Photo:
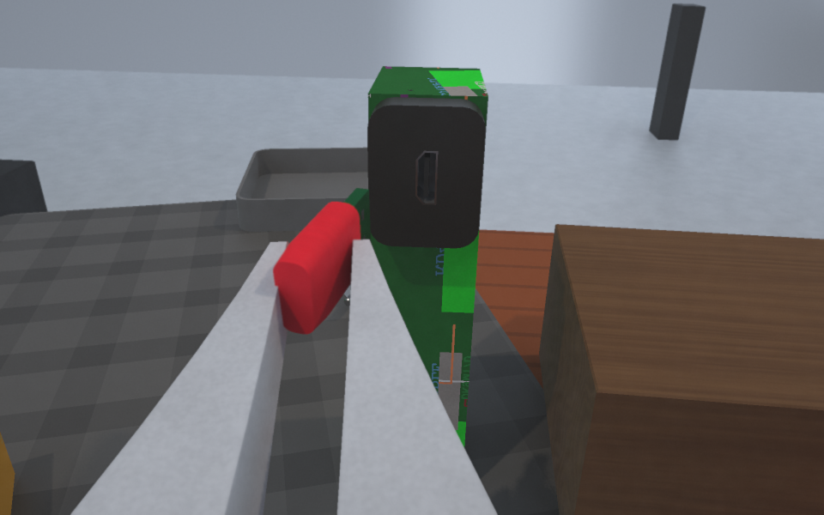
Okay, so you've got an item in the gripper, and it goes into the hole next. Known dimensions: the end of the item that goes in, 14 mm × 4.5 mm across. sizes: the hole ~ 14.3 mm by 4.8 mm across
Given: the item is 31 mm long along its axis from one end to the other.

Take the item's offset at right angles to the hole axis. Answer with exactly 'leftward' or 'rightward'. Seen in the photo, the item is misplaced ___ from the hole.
leftward
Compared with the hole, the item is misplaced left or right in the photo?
Left
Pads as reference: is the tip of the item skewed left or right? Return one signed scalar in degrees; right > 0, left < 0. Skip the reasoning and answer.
+19.7
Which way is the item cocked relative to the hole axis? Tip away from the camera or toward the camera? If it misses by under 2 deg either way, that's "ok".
Toward
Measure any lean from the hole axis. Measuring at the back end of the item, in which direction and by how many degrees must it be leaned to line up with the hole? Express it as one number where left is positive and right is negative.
-13.2°
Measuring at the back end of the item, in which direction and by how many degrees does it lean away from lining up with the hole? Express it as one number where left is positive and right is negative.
+13.2°
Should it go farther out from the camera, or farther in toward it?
Farther out from the camera, 2 mm.
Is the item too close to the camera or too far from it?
Too close
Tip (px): [360, 217]
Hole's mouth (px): [426, 178]
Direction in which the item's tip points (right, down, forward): [0.29, -0.50, 0.82]
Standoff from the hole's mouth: 41 mm
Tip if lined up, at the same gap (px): [421, 240]
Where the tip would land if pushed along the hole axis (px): [378, 159]
